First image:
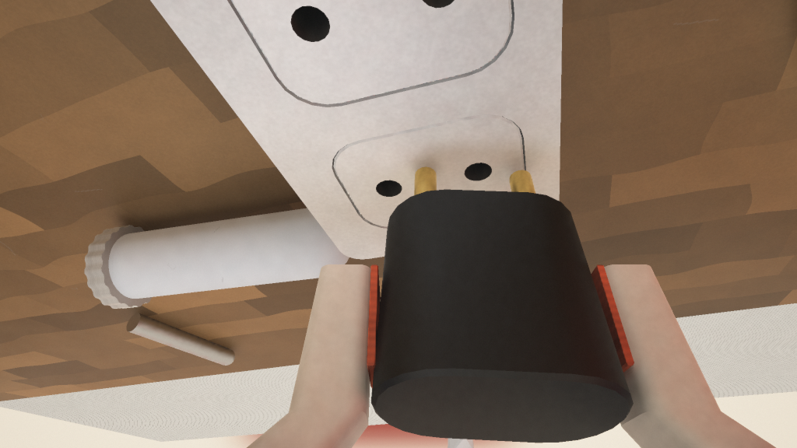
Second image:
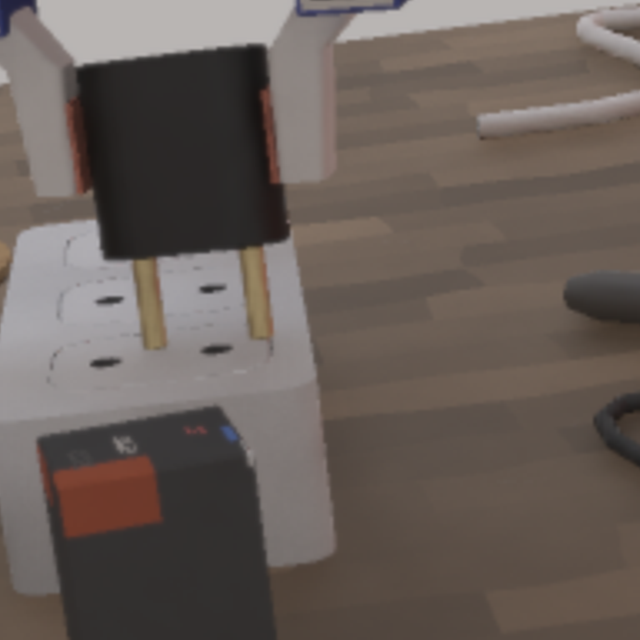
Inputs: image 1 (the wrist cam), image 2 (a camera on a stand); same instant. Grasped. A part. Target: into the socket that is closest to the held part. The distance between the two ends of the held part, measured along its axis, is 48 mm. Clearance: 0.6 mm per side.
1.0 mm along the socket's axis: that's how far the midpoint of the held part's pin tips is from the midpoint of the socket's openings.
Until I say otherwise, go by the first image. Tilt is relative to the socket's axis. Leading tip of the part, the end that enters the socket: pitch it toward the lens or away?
Toward the lens

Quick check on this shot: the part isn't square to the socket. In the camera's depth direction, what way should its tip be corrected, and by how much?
Toward the camera, 11°

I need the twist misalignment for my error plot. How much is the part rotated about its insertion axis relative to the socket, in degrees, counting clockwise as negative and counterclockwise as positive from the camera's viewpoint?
-16°

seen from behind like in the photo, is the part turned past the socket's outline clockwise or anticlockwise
clockwise

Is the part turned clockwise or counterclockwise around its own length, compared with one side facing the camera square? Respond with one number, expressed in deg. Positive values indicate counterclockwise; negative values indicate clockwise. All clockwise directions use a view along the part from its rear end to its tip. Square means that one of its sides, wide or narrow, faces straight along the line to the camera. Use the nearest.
-12

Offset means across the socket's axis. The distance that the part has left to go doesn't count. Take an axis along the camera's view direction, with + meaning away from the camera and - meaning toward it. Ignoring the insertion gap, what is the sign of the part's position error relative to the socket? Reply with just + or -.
-

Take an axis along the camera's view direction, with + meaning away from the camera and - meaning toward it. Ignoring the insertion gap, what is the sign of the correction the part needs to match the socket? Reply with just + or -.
+

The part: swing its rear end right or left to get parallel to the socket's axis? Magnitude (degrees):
right, 1 degree

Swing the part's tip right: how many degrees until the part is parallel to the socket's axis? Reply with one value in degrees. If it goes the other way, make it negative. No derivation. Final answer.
-1

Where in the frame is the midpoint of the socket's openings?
(432, 180)

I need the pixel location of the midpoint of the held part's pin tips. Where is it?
(472, 175)

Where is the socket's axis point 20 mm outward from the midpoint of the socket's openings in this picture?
(438, 264)

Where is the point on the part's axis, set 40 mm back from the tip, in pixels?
(492, 354)

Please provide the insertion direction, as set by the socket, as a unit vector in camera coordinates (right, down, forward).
[-0.01, -0.82, 0.57]

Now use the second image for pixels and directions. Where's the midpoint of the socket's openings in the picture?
(161, 356)

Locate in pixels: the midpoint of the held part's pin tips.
(208, 343)

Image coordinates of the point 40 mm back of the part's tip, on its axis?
(177, 103)

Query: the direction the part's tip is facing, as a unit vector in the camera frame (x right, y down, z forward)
[0.11, 0.96, 0.25]

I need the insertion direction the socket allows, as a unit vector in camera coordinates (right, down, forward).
[0.10, 0.90, 0.43]

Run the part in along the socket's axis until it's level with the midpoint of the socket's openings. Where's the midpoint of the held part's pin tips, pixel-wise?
(209, 349)

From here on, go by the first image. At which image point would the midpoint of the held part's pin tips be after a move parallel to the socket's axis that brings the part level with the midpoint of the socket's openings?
(472, 171)
